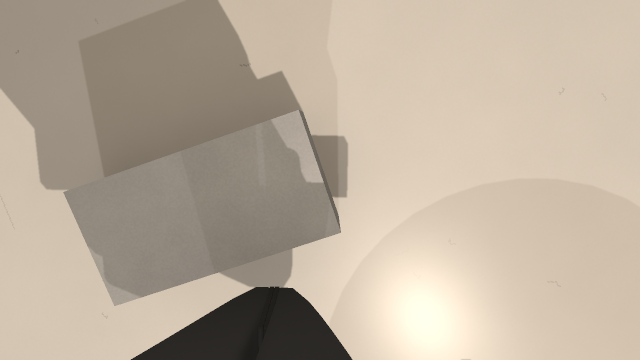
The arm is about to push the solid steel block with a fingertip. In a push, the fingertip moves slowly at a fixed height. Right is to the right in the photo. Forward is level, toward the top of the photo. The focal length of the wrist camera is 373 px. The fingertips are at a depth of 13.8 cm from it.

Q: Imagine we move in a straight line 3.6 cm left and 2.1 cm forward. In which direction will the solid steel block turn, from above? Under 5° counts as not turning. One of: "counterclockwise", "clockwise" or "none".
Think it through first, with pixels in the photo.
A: The push goes from [274, 306] to [173, 252].
In the photo, it goes mostly left.
The center of mass is at [213, 204].
The push's line passes below the center of mass.
Pushing left, below the center of mass, turns it clockwise.
Answer: clockwise
